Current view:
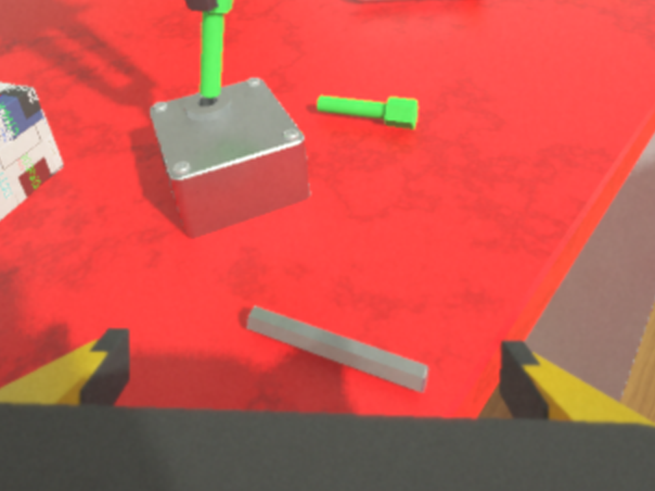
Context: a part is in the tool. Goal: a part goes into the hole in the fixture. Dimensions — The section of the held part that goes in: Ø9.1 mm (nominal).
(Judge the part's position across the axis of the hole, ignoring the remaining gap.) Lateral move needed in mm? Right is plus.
-1.8 mm
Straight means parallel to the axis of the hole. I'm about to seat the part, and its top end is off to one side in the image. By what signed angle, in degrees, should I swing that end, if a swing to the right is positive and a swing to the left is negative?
-12°
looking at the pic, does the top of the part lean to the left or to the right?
right
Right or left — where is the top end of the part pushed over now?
It is pushed over to the right.
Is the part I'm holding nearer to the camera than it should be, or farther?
It's nearer than it should be.
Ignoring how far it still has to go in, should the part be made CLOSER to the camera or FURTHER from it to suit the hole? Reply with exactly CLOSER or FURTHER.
FURTHER
